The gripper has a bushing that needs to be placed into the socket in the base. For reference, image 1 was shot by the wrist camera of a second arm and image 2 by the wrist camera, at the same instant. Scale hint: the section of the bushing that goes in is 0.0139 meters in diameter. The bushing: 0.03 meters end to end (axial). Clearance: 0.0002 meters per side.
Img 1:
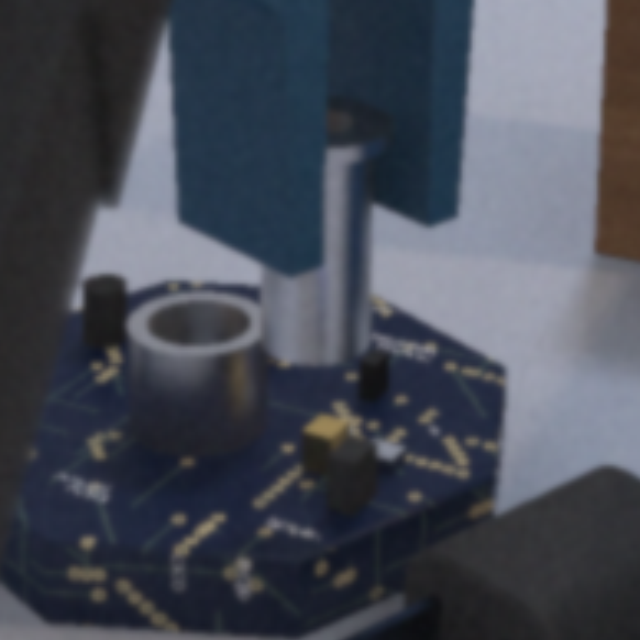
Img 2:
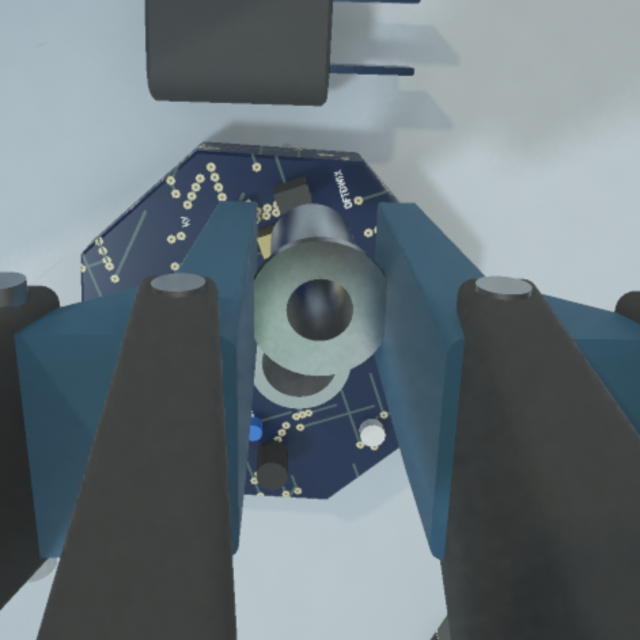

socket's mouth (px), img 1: (198, 322)
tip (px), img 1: (315, 340)
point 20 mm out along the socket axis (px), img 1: (199, 185)
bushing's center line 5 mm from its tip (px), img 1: (316, 303)
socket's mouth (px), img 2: (299, 363)
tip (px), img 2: (311, 244)
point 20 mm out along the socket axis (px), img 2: (302, 418)
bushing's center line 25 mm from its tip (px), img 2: (318, 297)
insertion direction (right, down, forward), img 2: [0.00, -0.31, 0.95]
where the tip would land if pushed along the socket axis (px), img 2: (310, 232)
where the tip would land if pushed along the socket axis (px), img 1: (314, 393)

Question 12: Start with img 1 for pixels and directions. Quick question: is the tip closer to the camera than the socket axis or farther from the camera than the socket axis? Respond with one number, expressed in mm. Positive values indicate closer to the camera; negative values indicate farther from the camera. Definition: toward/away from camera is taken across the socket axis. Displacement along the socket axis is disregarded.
+20.8

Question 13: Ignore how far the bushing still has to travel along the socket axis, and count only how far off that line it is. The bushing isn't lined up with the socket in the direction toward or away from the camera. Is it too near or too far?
Too near

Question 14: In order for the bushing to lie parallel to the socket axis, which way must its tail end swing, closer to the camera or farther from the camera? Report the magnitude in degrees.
0.0°
